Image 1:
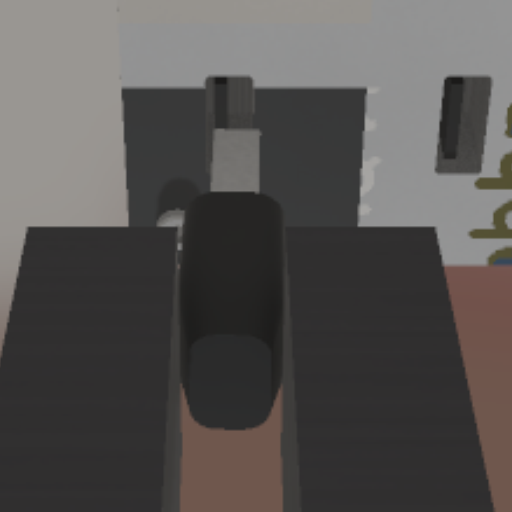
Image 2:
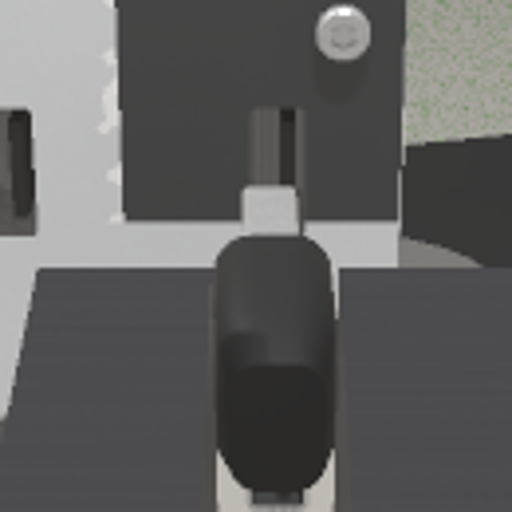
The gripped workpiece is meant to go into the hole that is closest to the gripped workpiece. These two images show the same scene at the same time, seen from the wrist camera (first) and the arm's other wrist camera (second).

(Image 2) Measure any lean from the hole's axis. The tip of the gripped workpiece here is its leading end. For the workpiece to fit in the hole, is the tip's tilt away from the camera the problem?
No

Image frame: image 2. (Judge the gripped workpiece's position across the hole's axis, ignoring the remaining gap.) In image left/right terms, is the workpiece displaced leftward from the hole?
Yes

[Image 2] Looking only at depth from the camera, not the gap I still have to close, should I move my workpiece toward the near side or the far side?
Toward the near side.

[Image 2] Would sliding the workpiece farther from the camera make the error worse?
Yes
